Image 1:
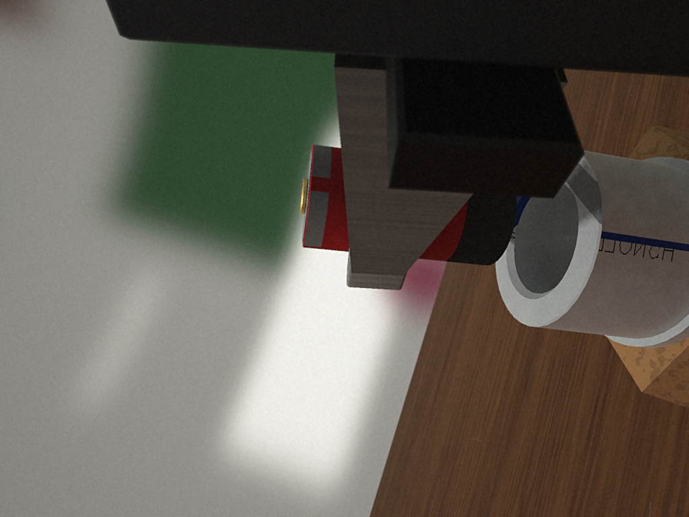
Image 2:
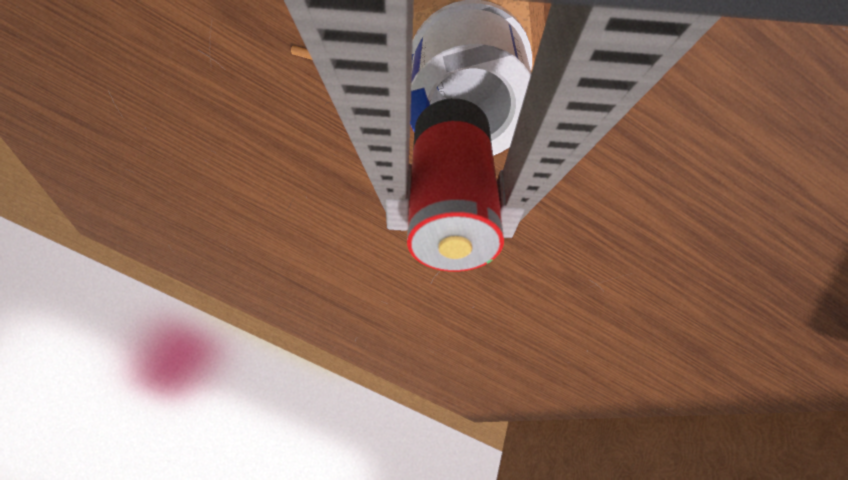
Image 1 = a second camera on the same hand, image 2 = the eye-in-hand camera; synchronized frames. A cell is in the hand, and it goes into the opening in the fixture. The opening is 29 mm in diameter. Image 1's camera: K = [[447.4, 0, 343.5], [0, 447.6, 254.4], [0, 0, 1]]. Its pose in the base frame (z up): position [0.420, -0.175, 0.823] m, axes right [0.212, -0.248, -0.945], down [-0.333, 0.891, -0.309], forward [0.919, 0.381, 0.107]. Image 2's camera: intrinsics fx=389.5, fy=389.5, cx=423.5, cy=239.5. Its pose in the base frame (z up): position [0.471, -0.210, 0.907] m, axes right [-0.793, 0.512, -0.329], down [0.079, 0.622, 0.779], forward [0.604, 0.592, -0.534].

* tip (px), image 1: (492, 217)
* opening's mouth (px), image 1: (537, 237)
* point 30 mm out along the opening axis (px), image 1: (426, 220)
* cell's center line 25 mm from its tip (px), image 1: (402, 207)
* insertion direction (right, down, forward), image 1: [0.98, 0.13, 0.13]
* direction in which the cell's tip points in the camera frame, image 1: [0.99, 0.10, 0.12]
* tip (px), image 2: (451, 131)
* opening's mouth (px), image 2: (470, 110)
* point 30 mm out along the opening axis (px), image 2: (473, 163)
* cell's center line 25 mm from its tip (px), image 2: (453, 181)
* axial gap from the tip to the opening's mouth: 10.2 mm
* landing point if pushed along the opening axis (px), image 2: (451, 114)
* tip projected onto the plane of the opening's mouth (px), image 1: (528, 222)
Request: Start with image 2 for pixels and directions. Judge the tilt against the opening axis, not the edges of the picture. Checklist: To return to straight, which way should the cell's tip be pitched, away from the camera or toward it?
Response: The tip should be pitched 1.7° away from the camera.
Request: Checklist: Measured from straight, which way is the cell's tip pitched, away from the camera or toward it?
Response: The tip is pitched 1.7° toward the camera.
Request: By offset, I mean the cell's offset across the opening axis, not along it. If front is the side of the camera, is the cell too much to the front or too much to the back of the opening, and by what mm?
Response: Too much to the back, 1.5 mm.
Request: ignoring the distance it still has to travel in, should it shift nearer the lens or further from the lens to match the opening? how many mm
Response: nearer the lens, 1.5 mm
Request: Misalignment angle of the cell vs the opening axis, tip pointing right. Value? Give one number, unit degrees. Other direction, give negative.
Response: -1.2
